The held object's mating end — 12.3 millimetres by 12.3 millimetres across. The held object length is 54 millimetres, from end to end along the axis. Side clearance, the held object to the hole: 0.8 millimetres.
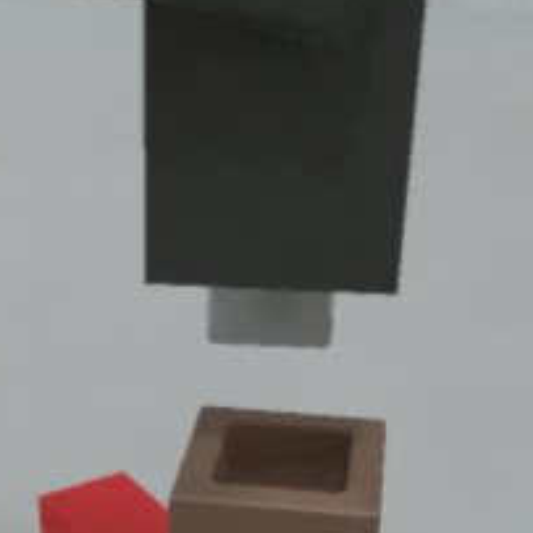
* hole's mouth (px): (284, 454)
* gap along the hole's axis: 15 mm
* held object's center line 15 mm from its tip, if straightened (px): (274, 180)
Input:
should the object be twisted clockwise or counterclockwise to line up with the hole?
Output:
clockwise
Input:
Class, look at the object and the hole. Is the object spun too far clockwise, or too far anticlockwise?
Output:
anticlockwise
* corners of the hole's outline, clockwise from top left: (228, 420), (352, 430), (345, 492), (210, 481)
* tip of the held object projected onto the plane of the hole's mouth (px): (264, 453)
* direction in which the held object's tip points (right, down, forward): [-0.04, 0.91, 0.41]
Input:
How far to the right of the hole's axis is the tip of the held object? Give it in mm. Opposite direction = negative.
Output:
-2
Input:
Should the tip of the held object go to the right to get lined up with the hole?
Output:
yes
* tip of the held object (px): (269, 323)
